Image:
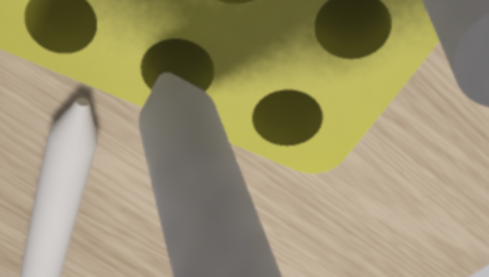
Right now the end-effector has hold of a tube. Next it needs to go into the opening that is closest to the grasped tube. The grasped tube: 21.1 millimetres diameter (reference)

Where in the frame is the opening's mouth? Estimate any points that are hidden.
x=177, y=70
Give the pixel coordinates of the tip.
x=166, y=80
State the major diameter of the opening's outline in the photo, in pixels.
74
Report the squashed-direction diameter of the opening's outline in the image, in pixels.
62
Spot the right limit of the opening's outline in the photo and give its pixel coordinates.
x=213, y=78
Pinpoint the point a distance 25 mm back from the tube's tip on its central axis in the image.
x=182, y=132
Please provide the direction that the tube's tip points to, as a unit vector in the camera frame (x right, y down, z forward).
[-0.28, -0.65, 0.71]
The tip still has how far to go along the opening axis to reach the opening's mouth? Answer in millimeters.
5.1 mm
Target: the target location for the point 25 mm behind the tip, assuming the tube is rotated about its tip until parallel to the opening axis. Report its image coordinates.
x=155, y=134
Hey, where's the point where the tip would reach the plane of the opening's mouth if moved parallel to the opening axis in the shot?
x=168, y=70
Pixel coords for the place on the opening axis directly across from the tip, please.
x=175, y=80
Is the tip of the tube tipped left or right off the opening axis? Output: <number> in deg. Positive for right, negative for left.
-16
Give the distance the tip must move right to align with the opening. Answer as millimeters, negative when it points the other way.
2.5
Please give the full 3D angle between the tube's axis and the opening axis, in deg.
16
